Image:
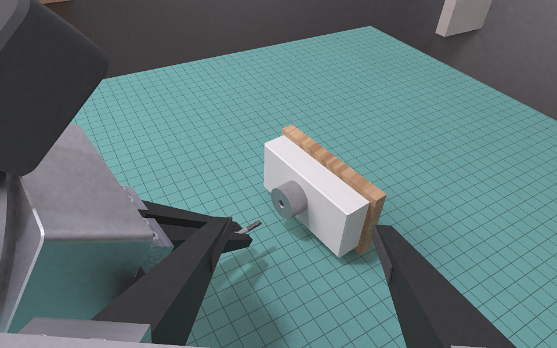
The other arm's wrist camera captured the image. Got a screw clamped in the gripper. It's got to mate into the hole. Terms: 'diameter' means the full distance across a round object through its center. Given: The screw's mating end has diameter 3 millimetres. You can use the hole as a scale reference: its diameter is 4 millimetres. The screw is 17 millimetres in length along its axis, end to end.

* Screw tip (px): (260, 222)
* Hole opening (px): (281, 204)
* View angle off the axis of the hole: 63 degrees
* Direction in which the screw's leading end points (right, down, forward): [0.79, -0.40, 0.47]
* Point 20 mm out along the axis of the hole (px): (250, 220)
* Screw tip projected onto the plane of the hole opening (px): (284, 209)
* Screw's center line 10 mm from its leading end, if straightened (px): (244, 230)

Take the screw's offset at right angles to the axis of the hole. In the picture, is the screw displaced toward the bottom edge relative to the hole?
Yes

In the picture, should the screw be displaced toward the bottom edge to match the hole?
No
